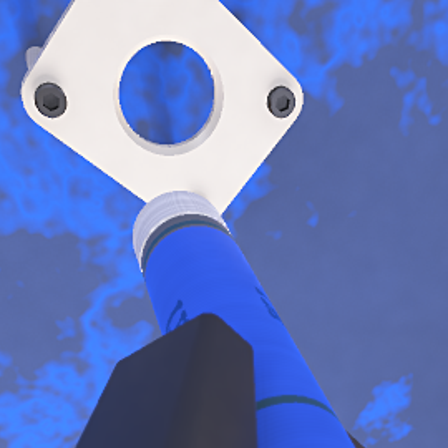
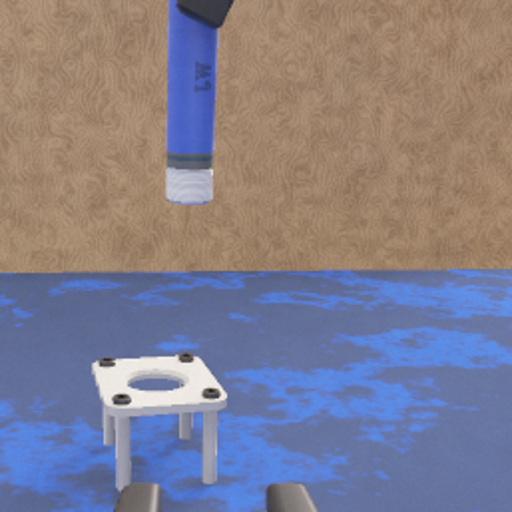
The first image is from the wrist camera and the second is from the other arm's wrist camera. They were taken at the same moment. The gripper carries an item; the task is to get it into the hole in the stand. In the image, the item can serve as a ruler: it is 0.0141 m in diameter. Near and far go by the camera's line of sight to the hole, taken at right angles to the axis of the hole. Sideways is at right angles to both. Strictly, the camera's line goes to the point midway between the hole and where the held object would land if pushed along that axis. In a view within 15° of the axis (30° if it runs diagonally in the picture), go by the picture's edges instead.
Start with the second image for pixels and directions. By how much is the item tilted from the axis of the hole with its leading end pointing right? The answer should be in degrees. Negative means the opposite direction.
-1
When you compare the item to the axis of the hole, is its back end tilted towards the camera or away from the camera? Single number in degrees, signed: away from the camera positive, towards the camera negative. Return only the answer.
-3
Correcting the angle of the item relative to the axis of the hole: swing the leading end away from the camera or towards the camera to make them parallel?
Towards
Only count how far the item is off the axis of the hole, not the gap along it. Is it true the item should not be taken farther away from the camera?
No
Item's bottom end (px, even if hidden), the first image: (178, 235)
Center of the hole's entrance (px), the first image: (169, 98)
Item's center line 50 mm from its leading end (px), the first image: (263, 425)
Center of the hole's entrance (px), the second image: (156, 379)
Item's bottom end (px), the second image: (188, 201)
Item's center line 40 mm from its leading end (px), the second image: (192, 52)
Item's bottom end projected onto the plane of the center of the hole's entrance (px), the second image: (186, 384)
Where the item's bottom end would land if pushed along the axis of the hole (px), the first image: (116, 113)
